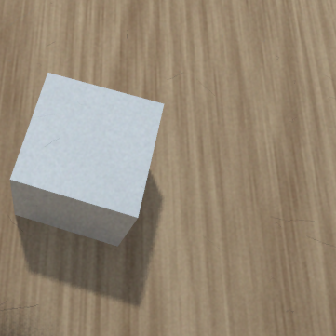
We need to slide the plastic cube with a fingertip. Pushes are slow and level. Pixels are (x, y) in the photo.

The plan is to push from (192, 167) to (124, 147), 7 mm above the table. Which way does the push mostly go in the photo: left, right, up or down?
left

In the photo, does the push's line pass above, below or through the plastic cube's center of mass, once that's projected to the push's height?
Above it

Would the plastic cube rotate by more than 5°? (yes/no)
yes
